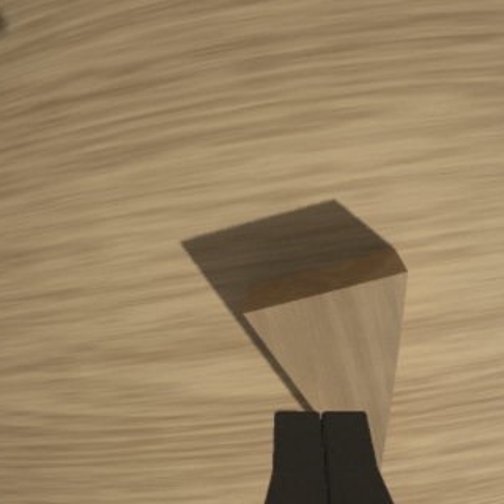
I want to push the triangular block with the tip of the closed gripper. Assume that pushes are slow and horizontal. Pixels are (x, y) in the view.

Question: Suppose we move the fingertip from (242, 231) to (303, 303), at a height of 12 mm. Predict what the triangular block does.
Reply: It slides along with almost no turn.
